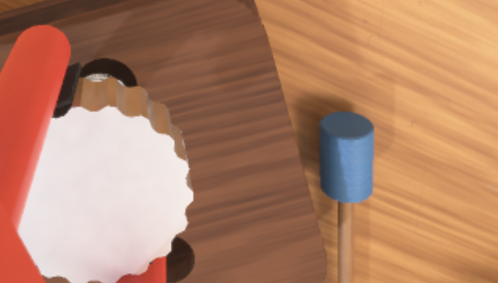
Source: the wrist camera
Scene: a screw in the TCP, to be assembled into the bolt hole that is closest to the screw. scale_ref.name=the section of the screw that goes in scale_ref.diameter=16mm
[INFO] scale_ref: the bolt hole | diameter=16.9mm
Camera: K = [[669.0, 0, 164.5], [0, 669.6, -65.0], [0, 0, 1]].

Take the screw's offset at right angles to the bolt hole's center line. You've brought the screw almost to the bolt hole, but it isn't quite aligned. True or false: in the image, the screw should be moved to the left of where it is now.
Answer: False
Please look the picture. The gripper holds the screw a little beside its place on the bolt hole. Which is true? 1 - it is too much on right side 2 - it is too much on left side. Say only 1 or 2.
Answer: 2
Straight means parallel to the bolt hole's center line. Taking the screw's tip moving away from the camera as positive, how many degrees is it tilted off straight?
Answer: 4°
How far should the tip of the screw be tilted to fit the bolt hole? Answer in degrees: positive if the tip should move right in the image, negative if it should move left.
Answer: +3°
